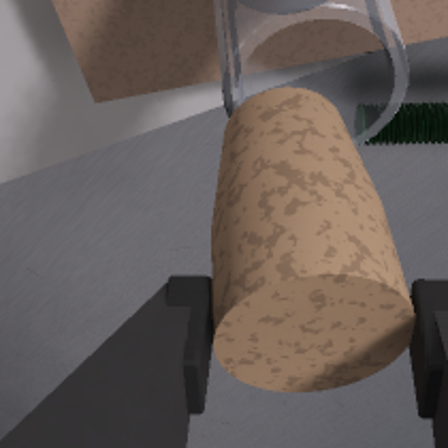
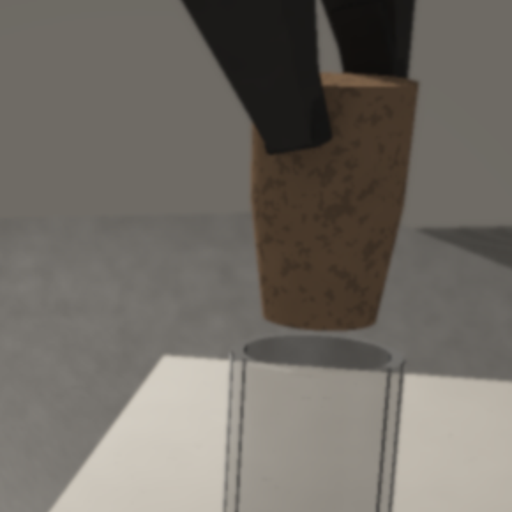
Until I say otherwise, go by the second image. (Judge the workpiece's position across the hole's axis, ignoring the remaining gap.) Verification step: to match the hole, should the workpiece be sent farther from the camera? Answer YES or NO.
YES
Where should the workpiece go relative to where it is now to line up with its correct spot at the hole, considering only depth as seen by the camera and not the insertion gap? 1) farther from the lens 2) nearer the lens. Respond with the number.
1
